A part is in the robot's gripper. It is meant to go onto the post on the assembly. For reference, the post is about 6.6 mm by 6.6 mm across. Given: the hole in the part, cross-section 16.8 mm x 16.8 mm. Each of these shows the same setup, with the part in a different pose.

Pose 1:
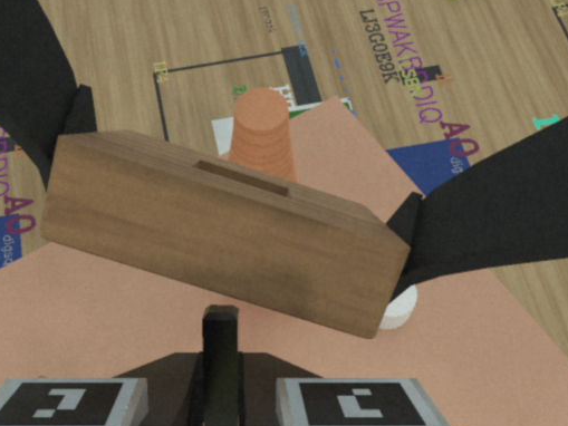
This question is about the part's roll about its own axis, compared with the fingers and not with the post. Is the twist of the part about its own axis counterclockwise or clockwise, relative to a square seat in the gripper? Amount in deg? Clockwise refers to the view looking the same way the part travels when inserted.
0°
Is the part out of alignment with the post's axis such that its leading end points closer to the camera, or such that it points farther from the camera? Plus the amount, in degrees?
Closer, 2°
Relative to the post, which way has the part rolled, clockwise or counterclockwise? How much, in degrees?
0°
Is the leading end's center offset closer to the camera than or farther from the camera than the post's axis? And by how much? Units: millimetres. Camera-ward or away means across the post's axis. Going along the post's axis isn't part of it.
Closer, 4 mm

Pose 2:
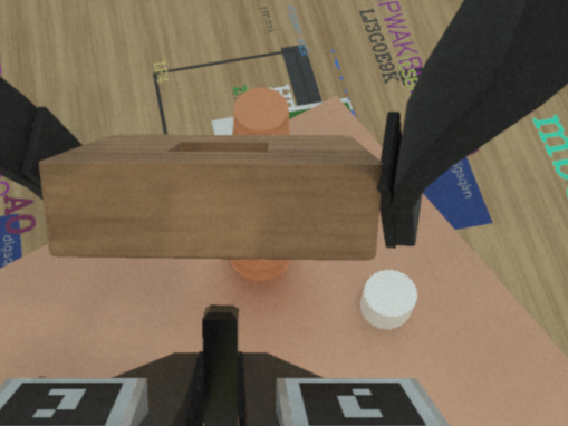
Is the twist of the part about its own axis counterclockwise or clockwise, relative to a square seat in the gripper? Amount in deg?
Counterclockwise, 15°
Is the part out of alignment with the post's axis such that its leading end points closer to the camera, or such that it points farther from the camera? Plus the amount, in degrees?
0°
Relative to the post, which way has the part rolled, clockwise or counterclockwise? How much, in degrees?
0°
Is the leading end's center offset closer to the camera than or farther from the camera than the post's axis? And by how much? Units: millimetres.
Farther, 4 mm

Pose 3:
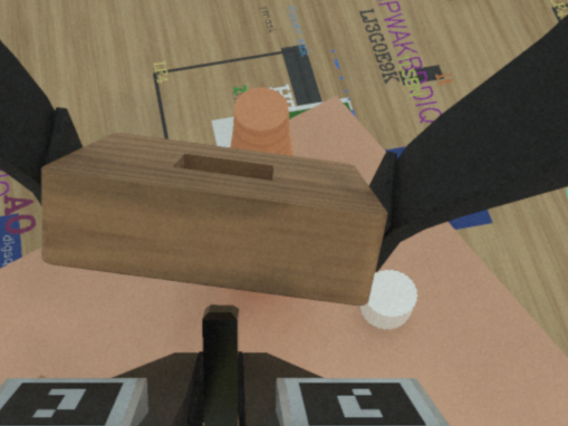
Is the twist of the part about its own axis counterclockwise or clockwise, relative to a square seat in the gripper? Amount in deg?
0°
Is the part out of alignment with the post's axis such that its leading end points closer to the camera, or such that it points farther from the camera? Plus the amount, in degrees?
Farther, 2°
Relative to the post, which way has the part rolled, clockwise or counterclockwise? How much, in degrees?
0°
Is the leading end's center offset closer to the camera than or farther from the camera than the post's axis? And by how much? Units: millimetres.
Farther, 2 mm
